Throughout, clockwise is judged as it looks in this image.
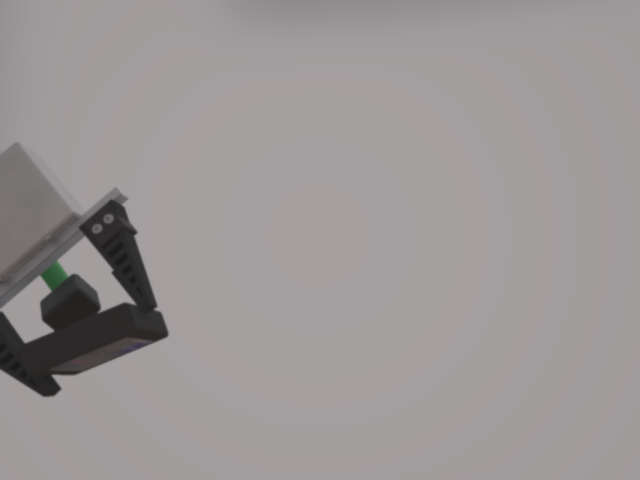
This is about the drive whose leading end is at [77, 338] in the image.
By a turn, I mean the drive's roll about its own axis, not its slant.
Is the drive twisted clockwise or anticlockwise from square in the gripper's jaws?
clockwise
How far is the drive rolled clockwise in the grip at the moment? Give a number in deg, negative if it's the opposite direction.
19.0
